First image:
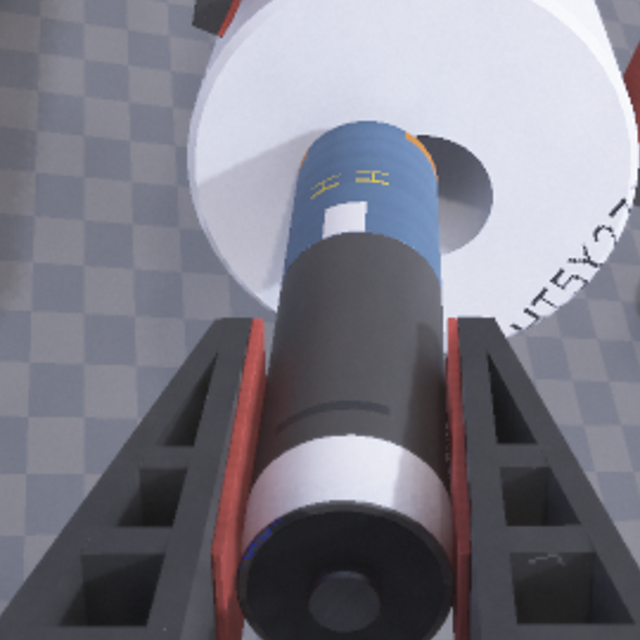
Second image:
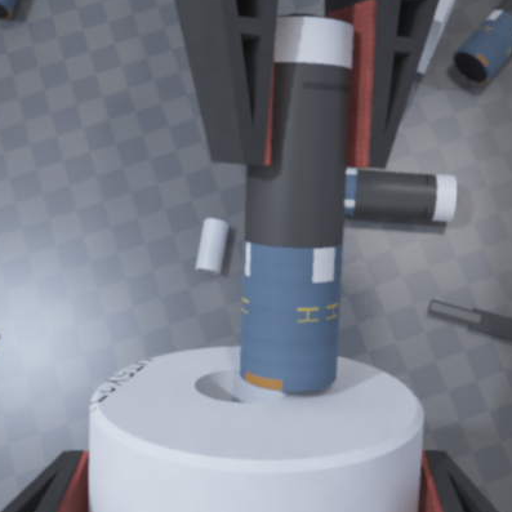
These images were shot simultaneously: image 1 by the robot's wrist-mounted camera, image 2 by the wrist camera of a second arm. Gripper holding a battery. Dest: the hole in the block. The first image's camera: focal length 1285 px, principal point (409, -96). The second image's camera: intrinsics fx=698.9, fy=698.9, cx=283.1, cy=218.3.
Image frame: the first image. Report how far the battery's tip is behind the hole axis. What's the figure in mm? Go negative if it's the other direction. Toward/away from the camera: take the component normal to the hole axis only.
-3.6

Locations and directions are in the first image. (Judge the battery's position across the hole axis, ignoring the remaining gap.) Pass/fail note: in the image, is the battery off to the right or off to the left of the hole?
Off to the left
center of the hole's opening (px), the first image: (423, 197)
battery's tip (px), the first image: (367, 181)
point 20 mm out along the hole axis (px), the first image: (425, 288)
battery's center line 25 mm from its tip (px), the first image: (361, 297)
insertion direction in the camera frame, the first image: [0.00, -0.32, 0.95]
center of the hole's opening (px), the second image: (244, 385)
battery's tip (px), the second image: (287, 376)
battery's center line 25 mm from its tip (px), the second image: (293, 245)
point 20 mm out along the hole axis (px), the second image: (247, 280)
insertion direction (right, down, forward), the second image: [-0.04, 0.99, 0.10]
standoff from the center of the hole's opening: 2.1 mm
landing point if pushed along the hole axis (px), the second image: (287, 386)
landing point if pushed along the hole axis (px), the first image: (367, 173)
